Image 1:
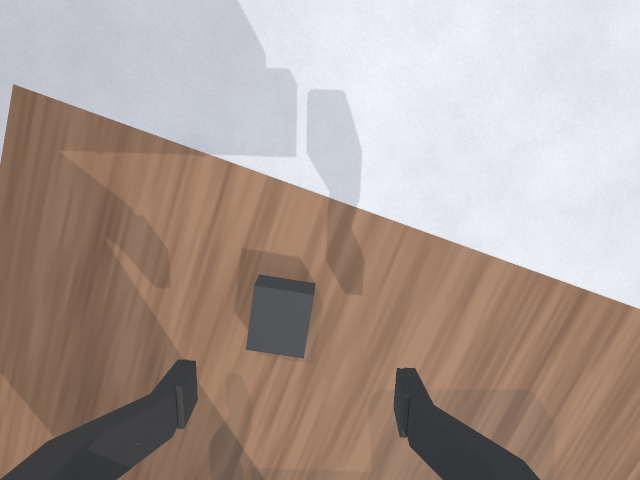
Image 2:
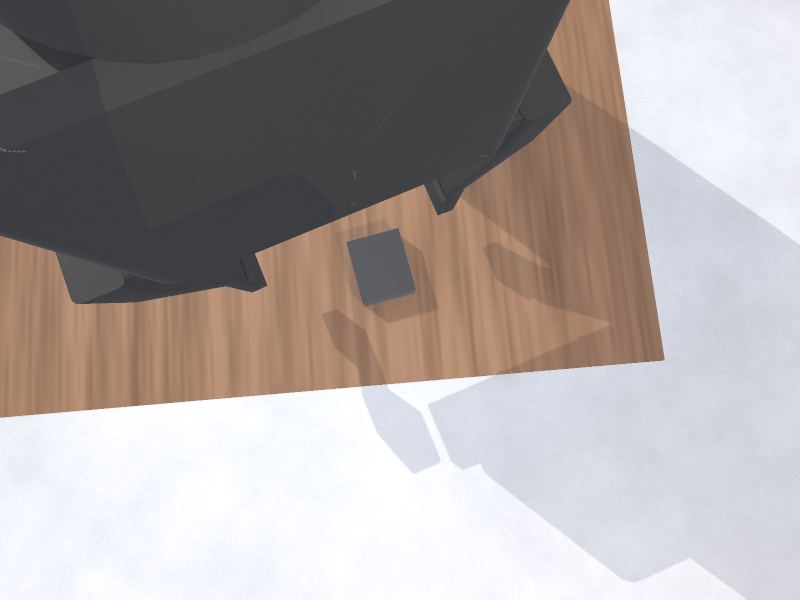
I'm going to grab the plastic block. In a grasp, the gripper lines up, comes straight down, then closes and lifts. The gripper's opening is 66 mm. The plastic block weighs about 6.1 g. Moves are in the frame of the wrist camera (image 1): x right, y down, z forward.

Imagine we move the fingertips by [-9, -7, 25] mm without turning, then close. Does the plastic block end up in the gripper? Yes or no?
Yes

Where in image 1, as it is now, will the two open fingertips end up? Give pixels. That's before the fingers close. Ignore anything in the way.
[192, 341] and [361, 347]
